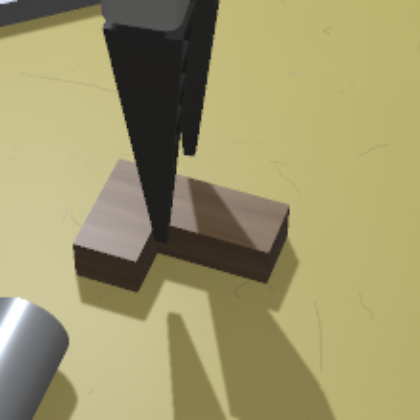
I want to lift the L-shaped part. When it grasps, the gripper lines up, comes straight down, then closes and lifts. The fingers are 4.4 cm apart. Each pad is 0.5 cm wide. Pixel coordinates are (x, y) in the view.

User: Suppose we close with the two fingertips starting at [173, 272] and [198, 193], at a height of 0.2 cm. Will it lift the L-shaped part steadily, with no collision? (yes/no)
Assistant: yes
